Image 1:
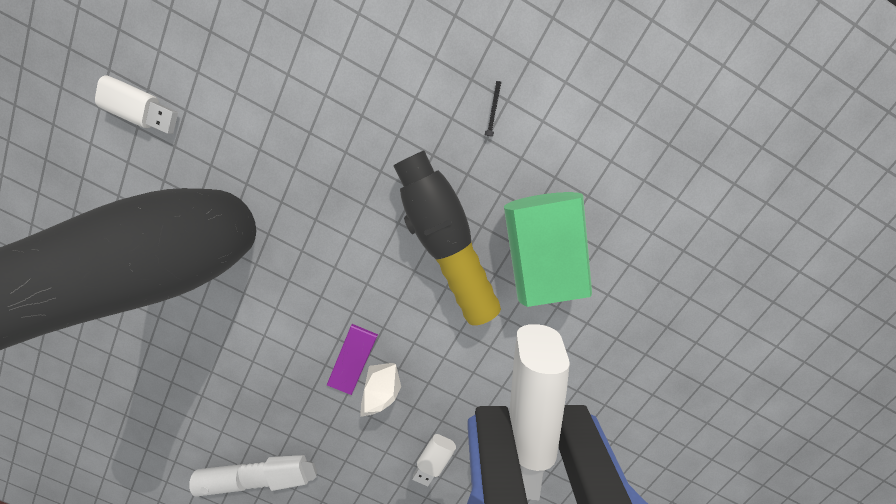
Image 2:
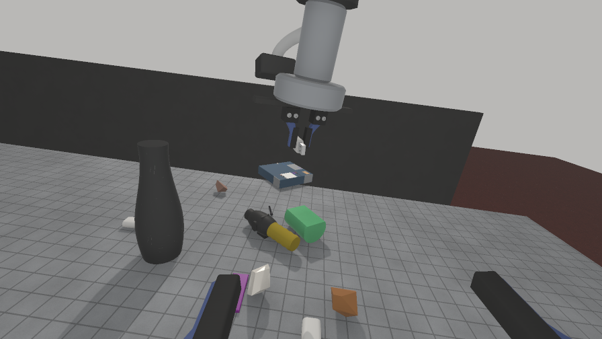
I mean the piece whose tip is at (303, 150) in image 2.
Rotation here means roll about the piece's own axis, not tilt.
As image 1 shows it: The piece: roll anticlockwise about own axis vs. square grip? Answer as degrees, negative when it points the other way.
-6
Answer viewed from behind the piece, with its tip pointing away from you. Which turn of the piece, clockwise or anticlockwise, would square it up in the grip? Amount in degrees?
6° anticlockwise
